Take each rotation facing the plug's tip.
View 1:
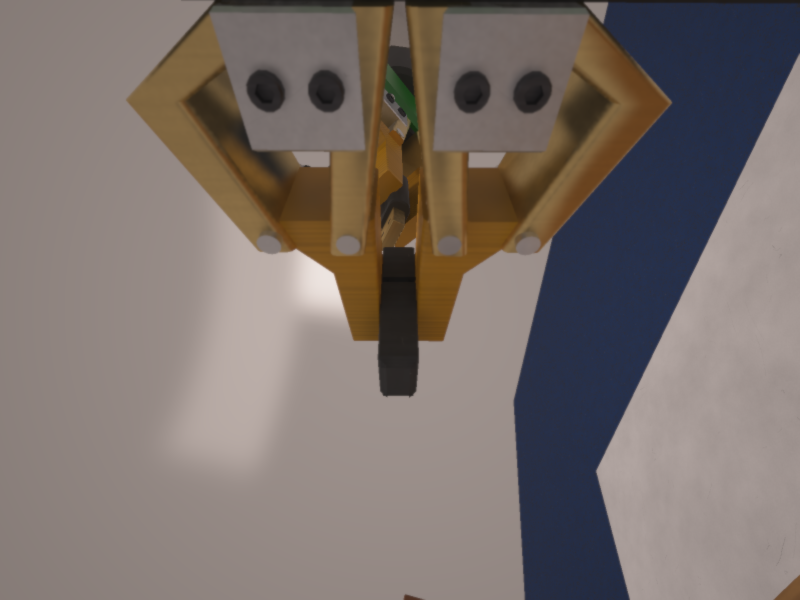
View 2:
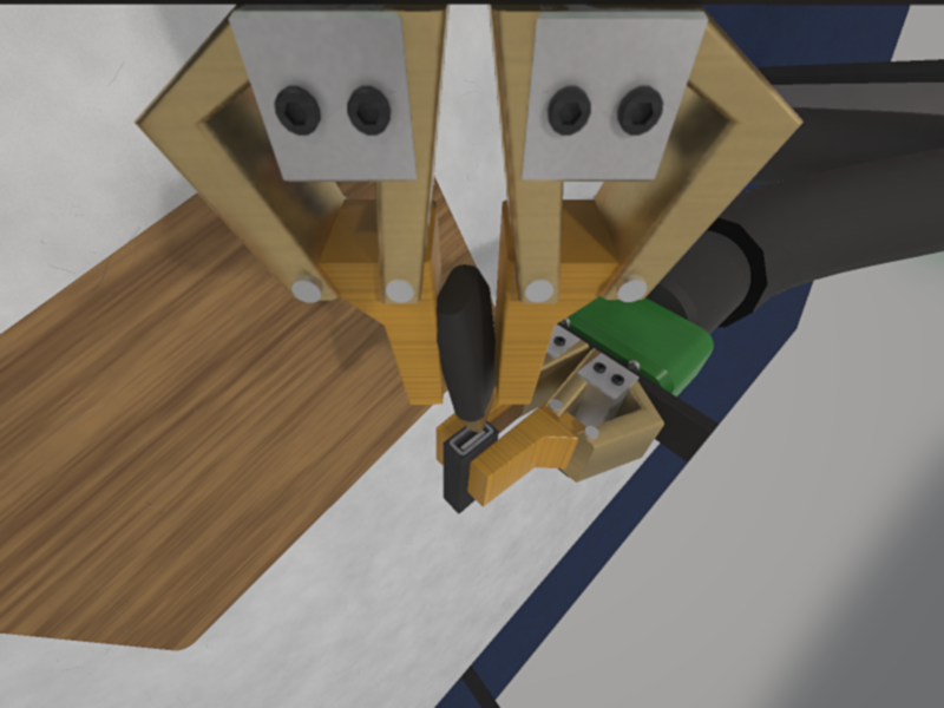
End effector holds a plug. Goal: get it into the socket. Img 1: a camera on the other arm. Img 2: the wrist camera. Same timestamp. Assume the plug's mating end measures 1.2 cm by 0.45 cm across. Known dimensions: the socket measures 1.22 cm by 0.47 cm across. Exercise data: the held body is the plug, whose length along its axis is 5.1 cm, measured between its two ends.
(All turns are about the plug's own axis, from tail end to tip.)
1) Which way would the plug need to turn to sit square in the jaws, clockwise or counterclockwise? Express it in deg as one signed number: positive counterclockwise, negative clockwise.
-21

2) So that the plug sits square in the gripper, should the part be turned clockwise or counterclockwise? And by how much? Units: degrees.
21° clockwise
